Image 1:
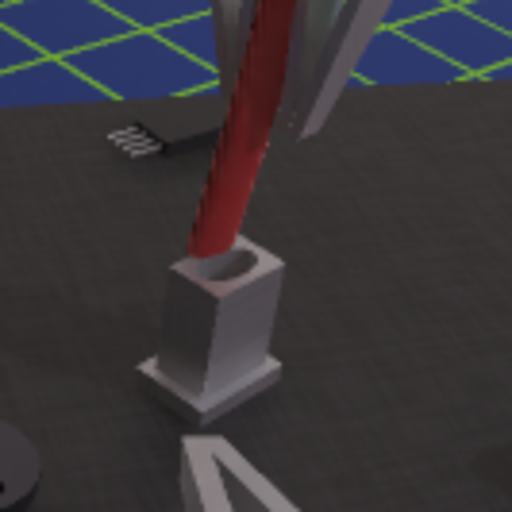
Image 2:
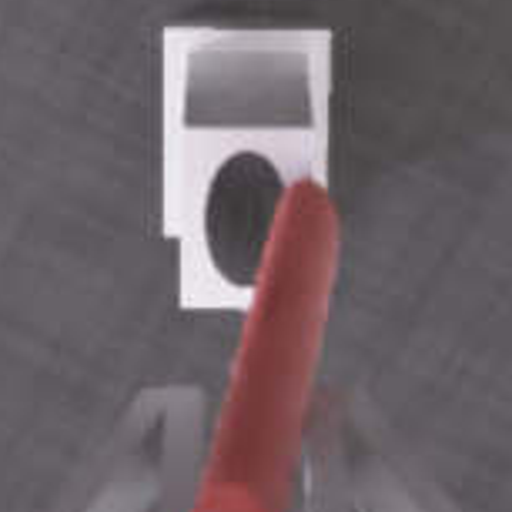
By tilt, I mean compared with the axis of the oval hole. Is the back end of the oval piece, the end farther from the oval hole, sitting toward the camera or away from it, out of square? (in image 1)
Toward the camera

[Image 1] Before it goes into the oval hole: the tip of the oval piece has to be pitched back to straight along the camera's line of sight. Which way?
Toward the lens

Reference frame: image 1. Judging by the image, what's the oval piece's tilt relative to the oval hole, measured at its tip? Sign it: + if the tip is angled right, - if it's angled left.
-7°

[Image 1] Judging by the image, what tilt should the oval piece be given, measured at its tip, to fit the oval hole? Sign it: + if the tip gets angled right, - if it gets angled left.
7°

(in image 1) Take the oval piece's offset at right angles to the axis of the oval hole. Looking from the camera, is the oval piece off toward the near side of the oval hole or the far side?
Far side

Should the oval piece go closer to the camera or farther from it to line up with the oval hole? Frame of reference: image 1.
Closer

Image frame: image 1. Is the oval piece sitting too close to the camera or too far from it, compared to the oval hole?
Too far

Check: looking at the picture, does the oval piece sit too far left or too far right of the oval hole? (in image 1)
Too far left

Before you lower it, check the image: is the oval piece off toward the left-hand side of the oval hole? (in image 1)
Yes
